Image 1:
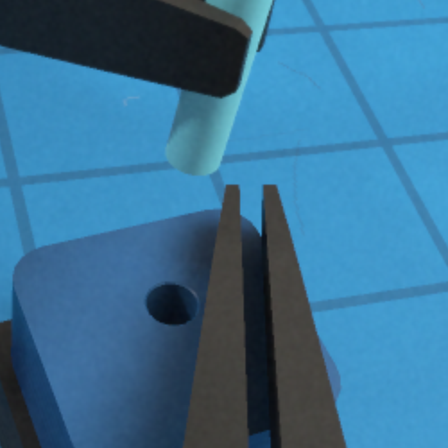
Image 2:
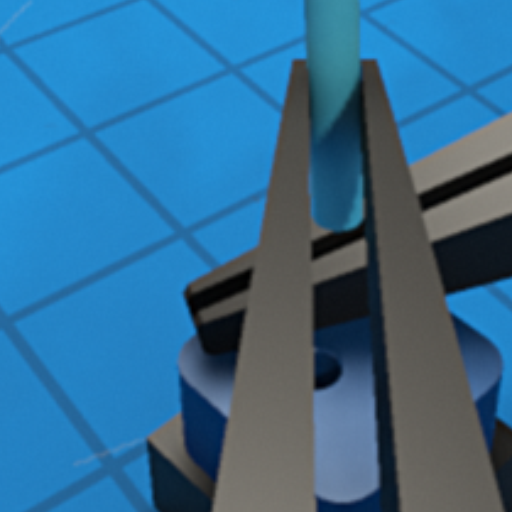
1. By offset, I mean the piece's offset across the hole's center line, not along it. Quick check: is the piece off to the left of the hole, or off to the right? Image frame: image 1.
It's off to the left.
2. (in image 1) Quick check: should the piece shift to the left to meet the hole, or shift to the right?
It should shift to the right.
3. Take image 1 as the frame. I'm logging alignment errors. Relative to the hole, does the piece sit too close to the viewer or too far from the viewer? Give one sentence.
It sits too close to the viewer.
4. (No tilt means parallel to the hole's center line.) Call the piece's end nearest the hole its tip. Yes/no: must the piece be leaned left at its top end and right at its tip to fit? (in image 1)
yes
